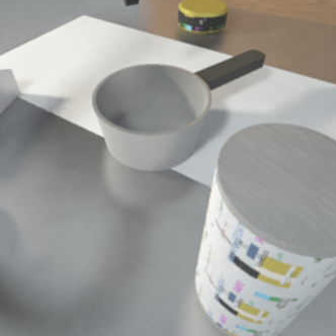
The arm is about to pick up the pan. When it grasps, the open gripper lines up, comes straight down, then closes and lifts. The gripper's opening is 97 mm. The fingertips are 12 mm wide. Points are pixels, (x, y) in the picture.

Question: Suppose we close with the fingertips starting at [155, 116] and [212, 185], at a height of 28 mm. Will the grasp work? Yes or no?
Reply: Yes
